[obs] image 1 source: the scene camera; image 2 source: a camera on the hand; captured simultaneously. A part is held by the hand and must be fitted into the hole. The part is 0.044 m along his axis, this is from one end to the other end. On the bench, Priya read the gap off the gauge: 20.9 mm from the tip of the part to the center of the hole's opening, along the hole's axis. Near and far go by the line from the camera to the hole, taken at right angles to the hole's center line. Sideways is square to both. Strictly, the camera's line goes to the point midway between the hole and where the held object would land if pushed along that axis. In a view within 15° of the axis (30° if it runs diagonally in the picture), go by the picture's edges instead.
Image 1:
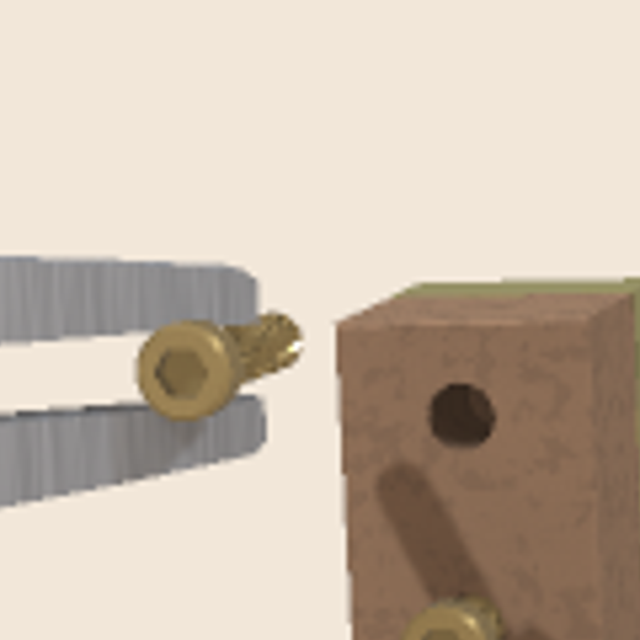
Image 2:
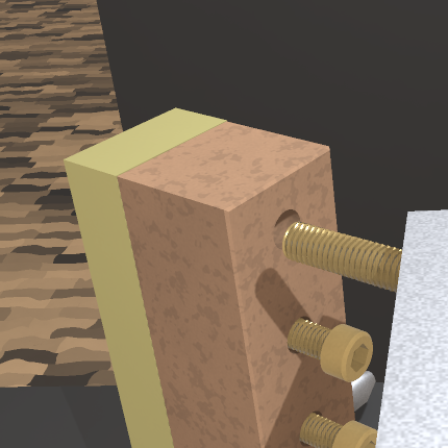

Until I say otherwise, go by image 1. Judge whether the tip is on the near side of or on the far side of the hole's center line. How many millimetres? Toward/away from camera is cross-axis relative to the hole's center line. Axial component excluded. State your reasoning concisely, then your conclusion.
Image 1: tip at (275, 340), hole at (461, 417)
Image 2: tip at (294, 240), hole at (287, 229)
Let g be the gap along the axis, d the offset away from image 1's camera, and s the offset downward in image 1
s ≈ -20.8 mm
In image 1 it looks 16.1 mm out along the axis: 0.26 g + 0.96 d + 0.07 s = 16.1
In image 2 it looks 2.0 mm out along the axis: 0.8 g - 0.28 d + 0.53 s = 2.0
Solving: g = 20.7 mm, d = 12.7 mm
So: Far side, 12.7 mm
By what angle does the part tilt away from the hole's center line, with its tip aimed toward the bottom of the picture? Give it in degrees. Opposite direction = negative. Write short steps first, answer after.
Tip at (275, 340)
30 mm back along its center line: (213, 362)
If it were straight, that would be at (213, 367)
The difference has a component of 5.1 px toward the top of the picture
At about 7.87 px/mm, that's 5.1 / 7.87 = 0.6 mm
Its tail end leans asin(0.6 / 30) = 1° that way, so its tip points toward the bottom of the picture
So: 1
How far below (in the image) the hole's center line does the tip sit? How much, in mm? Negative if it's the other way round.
-20.8
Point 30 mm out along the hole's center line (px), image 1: (411, 447)
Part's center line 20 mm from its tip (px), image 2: (376, 264)
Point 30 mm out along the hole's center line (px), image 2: (393, 262)
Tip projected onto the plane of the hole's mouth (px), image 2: (217, 215)
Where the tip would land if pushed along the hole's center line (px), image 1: (315, 323)
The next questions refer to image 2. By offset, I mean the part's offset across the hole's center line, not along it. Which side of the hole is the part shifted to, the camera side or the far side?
The camera side, 24.3 mm.
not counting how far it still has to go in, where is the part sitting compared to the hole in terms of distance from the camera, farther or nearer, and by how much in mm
nearer, 24.3 mm
